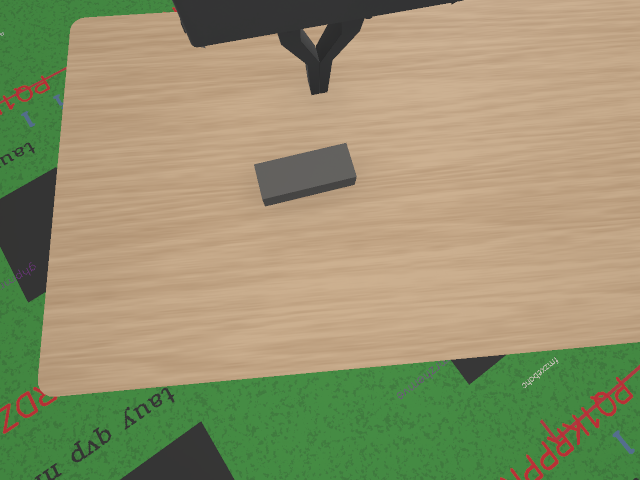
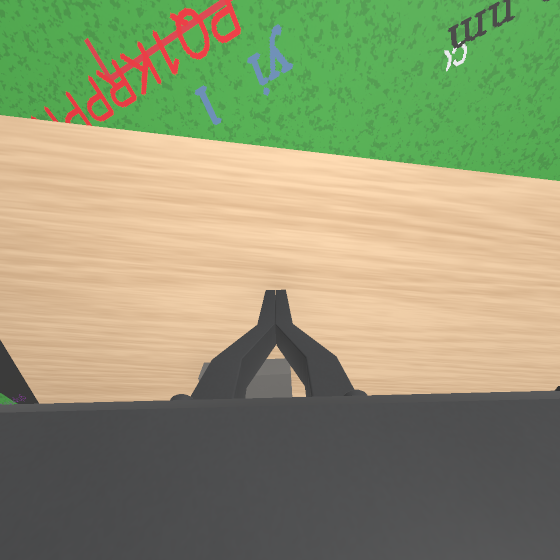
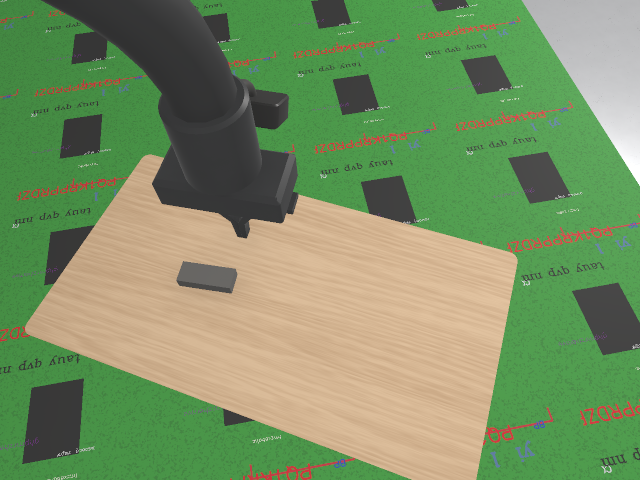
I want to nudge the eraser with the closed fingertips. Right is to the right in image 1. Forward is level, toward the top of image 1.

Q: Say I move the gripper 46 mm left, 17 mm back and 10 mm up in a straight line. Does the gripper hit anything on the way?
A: No
